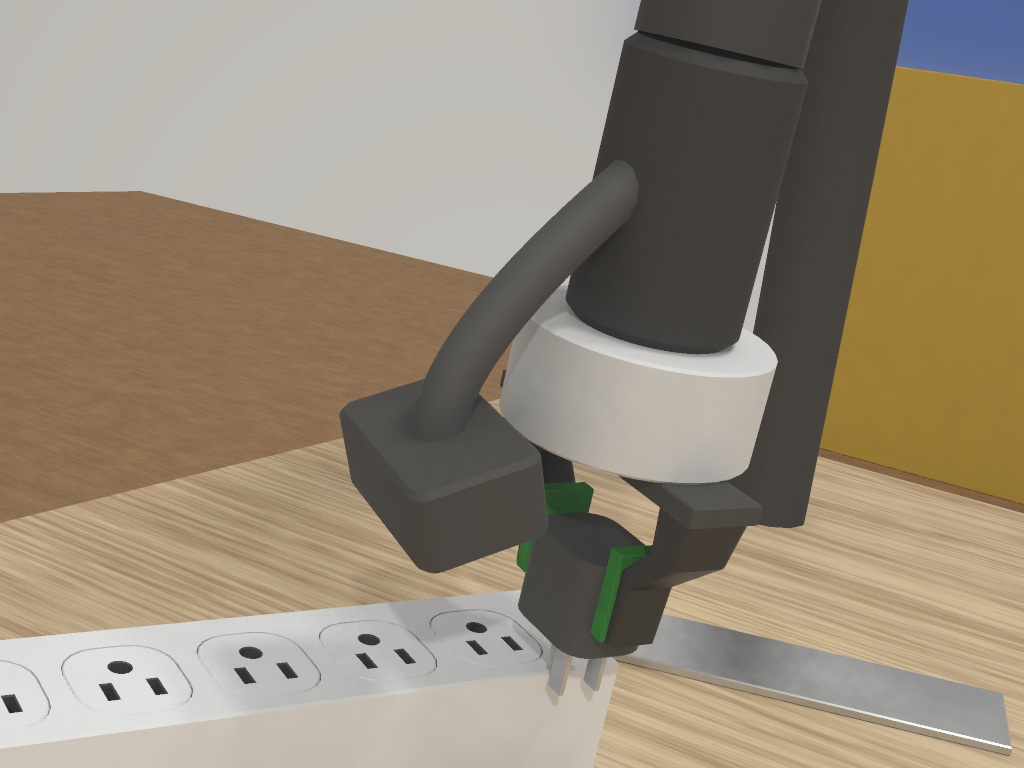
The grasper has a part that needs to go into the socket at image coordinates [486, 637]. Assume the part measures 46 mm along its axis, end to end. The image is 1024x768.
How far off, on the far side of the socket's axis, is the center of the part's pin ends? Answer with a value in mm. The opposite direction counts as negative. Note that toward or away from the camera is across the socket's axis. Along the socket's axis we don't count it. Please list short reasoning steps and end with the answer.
Tip at (563, 679), socket at (486, 637)
Gap along the axis ≈ 0.2 mm
Pushed straight in, it lands at (563, 679)
Its miss has a component of 23.0 px to the near side
Scale that way ≈ 1.58 px/mm
Offset = 23.0 / 1.58 = 14.6 mm
So: -14.6
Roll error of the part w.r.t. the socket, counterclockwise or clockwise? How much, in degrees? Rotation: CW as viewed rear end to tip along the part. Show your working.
Across its tip, its midline runs from (544, 681) to (583, 677)
Matched to the socket, that would run from (544, 682) to (583, 676)
So it's rolled about 2° clockwise
So: 2° clockwise
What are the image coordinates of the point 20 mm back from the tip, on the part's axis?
(578, 620)
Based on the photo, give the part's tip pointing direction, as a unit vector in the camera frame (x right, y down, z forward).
[-0.20, 0.93, 0.31]
